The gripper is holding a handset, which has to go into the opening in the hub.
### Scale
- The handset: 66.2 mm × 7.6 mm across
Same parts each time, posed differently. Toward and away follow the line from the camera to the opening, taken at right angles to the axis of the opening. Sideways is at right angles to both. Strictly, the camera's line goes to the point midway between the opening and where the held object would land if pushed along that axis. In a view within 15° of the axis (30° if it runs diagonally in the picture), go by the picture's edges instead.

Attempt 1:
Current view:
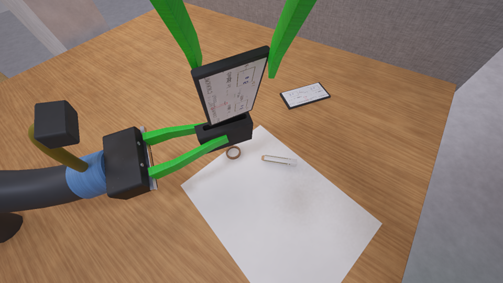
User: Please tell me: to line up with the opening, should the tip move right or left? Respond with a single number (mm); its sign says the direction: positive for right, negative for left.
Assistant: -9.3
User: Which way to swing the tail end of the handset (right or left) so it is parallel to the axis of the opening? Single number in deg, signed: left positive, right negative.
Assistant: 2.6
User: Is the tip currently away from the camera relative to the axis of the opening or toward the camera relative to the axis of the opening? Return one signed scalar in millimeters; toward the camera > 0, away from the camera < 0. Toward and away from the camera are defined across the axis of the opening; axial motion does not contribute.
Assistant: -1.2
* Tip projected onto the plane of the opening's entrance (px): (231, 120)
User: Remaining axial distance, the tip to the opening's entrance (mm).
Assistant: Hard to tell from this far: roughly 0 to 26 mm. A closer look would help.

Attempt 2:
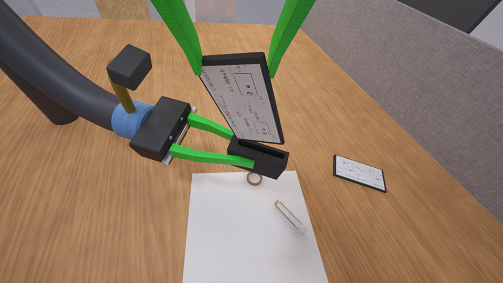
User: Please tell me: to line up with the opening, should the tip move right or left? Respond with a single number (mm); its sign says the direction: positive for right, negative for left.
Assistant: 6.0
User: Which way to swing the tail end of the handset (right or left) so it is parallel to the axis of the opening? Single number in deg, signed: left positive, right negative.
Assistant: -21.4
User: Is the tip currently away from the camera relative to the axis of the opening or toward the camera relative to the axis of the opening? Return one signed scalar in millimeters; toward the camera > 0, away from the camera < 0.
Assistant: -4.9
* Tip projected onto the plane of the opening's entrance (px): (258, 144)
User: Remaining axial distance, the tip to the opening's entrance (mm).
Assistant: Hard to tell from this far: roughly 0 to 27 mm. A closer look would help.

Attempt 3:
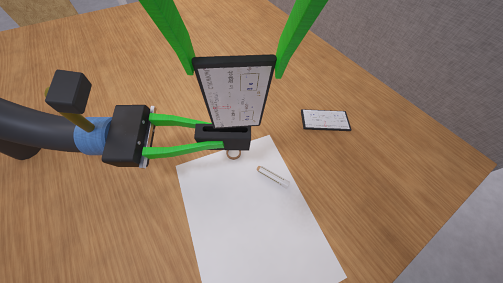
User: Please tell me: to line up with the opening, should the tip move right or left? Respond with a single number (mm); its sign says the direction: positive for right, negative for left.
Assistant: -17.3
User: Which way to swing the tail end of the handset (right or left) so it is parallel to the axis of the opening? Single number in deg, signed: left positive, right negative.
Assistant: 0.0
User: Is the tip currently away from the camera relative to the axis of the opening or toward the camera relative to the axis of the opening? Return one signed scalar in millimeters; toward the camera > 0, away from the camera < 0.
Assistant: 3.7
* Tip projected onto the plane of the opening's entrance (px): (237, 130)
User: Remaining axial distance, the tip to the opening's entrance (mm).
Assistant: Hard to tell from this far: roughly 4 to 33 mm. A closer look would help.

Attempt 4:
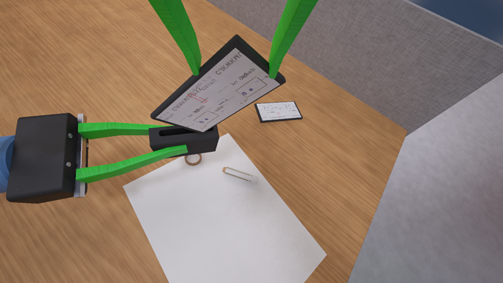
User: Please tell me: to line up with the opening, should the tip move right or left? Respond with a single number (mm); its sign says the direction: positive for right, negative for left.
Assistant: 8.3
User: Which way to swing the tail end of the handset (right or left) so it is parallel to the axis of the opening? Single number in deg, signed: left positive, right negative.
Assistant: 34.9
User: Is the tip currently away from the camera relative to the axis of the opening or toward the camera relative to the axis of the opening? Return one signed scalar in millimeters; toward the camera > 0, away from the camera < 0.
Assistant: 1.0
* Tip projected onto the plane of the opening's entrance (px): (180, 131)
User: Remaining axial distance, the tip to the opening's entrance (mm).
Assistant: Hard to tell from this far: roughly 7 to 33 mm. A closer look would help.

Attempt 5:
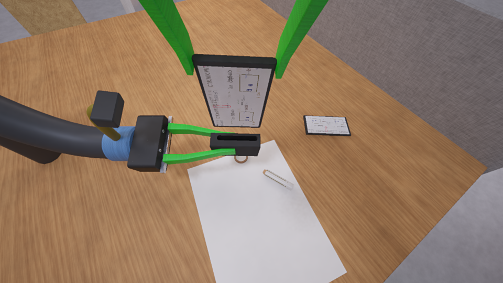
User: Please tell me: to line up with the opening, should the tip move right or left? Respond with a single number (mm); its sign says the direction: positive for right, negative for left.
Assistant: 0.0
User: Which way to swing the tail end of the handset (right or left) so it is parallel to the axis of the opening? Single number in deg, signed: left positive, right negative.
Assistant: 0.0
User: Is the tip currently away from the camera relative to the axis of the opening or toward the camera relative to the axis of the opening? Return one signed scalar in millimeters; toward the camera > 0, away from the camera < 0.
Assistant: 0.0
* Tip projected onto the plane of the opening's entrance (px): (237, 138)
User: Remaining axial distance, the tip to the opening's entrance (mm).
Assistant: Hard to tell from this far: roughly 35 to 68 mm. A closer look would help.

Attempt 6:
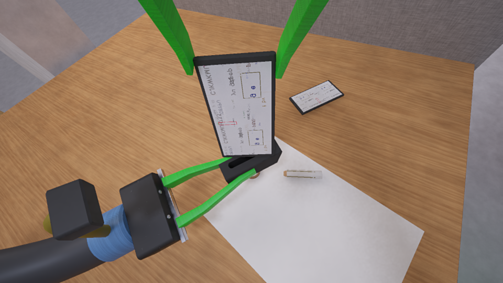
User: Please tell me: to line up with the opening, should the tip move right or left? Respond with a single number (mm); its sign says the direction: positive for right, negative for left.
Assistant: 4.6
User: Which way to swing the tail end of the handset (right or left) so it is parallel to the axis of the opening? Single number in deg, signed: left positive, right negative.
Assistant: -2.8
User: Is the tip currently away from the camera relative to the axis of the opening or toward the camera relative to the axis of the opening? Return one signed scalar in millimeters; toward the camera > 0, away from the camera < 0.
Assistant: 2.1
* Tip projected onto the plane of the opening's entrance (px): (248, 156)
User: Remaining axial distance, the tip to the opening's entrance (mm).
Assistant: Hard to tell from this far: roughly 0 to 21 mm. A closer look would help.

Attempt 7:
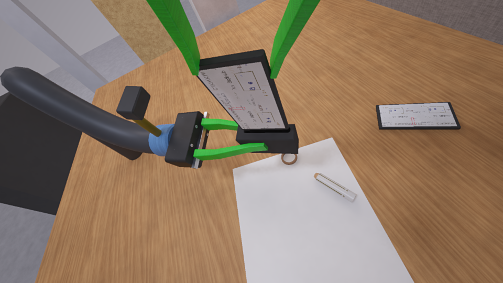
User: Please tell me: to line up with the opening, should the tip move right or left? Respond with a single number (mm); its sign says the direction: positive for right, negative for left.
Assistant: 0.2
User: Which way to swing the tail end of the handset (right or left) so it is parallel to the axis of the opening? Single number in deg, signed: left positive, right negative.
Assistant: 0.0
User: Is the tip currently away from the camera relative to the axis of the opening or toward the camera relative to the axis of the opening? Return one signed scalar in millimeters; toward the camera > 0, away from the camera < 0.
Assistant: -0.2
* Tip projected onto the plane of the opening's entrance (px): (265, 130)
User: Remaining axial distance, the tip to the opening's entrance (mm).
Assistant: Hard to tell from this far: roughly 0 to 21 mm. A closer look would help.

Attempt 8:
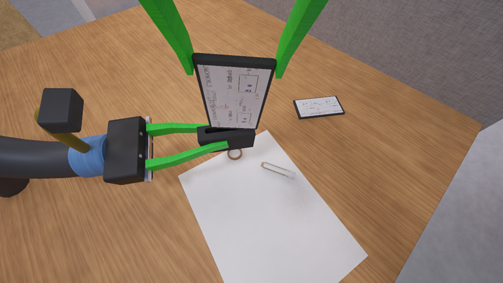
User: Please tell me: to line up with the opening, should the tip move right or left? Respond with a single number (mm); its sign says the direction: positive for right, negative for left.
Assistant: -8.4
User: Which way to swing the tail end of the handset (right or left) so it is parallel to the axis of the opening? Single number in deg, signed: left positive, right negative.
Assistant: 2.2
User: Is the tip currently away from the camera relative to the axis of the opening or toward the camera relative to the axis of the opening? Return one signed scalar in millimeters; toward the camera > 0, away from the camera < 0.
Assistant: 4.3
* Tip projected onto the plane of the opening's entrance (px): (234, 130)
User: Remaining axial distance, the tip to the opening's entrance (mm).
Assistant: Hard to tell from this far: roughly 0 to 26 mm. A closer look would help.
